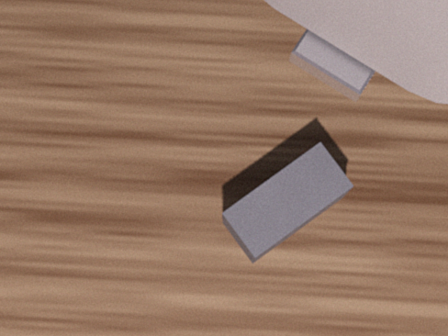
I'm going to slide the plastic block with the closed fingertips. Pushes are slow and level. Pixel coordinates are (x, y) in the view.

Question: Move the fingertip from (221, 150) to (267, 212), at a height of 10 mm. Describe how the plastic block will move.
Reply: It slides, and turns counterclockwise by about 20° (seen from above).
